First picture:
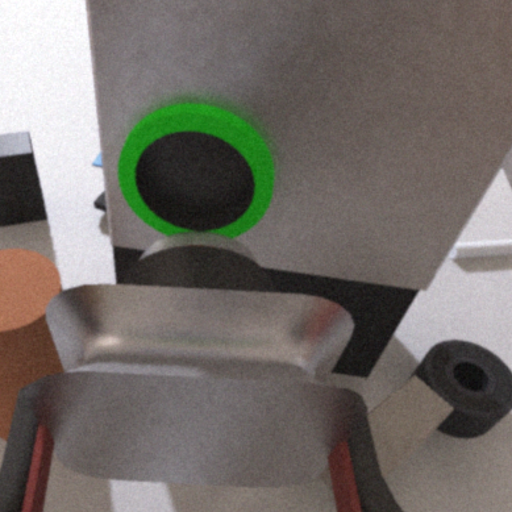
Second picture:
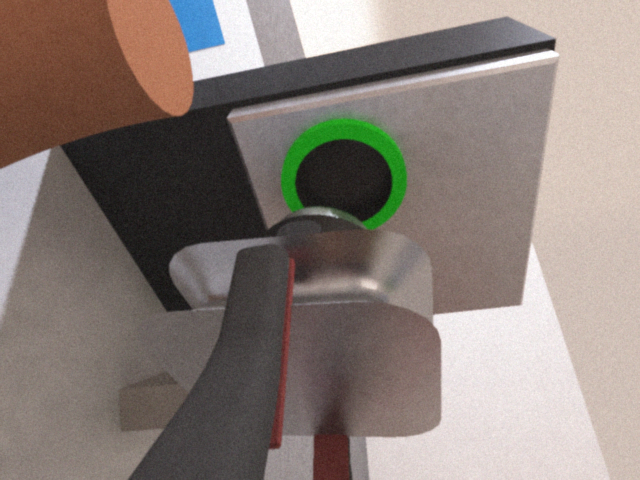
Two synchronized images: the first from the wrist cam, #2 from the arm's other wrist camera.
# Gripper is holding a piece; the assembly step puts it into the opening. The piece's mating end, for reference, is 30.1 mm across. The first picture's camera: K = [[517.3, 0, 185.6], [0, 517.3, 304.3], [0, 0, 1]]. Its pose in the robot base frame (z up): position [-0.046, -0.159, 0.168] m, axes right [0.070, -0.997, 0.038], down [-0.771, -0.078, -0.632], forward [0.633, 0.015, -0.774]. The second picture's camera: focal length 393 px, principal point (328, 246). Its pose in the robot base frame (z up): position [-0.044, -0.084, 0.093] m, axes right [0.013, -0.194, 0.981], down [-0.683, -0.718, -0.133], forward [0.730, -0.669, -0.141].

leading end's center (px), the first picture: (198, 271)
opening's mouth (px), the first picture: (194, 185)
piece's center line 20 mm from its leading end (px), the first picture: (196, 341)
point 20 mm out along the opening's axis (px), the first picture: (181, 236)
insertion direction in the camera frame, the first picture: [0.16, -0.76, 0.63]
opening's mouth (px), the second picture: (343, 185)
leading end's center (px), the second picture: (322, 244)
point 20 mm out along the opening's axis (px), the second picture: (343, 219)
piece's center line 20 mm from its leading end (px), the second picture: (315, 299)
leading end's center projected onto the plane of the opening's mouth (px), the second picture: (325, 202)
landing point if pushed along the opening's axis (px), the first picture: (211, 208)
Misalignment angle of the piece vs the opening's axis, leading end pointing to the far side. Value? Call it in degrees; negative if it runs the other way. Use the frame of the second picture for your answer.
-8
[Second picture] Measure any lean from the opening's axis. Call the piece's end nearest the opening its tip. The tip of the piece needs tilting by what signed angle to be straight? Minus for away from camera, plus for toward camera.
-8°
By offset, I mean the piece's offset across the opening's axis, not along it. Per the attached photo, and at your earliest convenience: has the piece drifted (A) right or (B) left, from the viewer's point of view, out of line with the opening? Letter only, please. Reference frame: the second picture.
B
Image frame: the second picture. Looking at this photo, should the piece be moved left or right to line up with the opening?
It should be moved right.
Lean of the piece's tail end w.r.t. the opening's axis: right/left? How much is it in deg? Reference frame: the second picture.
3° left
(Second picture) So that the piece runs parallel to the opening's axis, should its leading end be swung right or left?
left
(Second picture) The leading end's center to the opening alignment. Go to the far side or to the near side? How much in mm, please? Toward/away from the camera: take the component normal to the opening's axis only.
7 mm to the near side
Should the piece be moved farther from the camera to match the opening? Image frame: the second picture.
No
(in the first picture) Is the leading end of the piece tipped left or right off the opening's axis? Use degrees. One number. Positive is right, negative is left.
-7
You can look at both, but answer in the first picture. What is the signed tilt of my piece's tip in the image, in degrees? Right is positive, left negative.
-7°
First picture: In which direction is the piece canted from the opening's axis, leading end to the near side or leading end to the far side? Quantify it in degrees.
4° to the near side
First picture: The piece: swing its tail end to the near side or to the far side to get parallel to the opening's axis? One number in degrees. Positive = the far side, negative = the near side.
-4
